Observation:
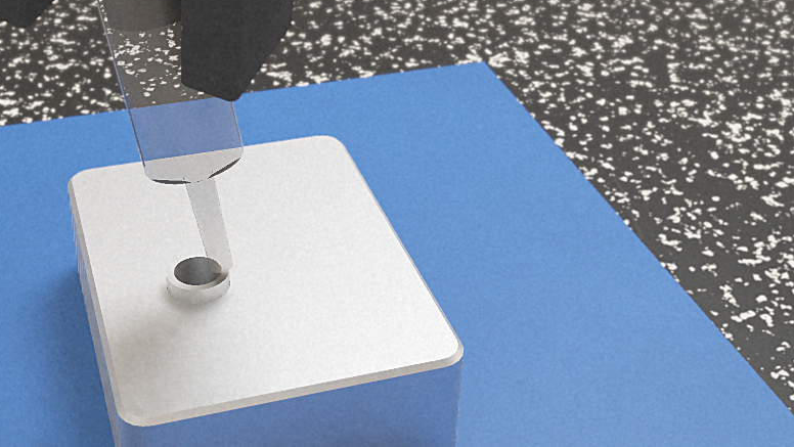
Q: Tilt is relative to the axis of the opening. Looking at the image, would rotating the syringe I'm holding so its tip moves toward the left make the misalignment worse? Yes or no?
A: No

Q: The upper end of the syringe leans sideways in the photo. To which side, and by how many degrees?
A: Left, 9.9°

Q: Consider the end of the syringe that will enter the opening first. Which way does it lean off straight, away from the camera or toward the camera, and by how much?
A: Toward the camera, 5.3°

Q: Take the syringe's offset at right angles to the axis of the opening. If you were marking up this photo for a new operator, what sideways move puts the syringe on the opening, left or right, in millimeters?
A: Left, 4.2 mm

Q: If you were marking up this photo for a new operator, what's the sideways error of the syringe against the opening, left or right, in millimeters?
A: Right, 4.2 mm

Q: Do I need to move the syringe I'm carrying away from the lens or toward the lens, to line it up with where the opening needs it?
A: I need to move it away from the lens.

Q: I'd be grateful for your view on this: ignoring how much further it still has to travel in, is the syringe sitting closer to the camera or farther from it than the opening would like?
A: closer
